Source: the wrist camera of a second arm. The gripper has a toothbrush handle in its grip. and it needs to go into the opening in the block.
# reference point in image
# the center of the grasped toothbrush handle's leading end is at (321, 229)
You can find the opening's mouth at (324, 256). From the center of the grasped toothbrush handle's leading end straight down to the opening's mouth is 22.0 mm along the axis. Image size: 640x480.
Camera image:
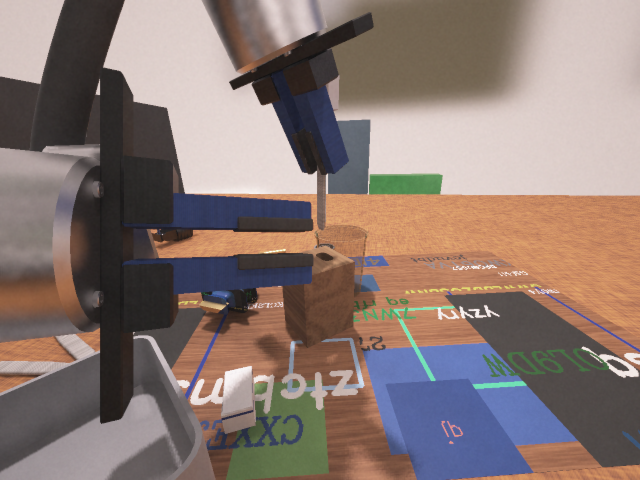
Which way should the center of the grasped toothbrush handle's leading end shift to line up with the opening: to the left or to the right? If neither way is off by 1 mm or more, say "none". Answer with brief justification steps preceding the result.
Lower end at (321, 229), opening at (324, 256)
Gap along the axis ≈ 22.0 mm
Pushed straight in, it lands at (321, 254)
Its miss has a component of 2.8 px to the left
Scale that way ≈ 1.21 px/mm
Offset = 2.8 / 1.21 = 2.3 mm
Answer: right

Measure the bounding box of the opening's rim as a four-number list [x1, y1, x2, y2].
[315, 252, 333, 260]

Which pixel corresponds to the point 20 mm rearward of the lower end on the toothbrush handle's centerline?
(321, 204)

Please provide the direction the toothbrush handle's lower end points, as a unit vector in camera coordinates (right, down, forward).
[0.00, 0.94, 0.33]

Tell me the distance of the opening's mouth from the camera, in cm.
20.8 cm

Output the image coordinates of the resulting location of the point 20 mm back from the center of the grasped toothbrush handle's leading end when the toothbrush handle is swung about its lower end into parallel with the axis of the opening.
(320, 205)

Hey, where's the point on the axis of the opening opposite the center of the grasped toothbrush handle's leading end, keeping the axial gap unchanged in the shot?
(324, 231)

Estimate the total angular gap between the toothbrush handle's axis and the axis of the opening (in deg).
2
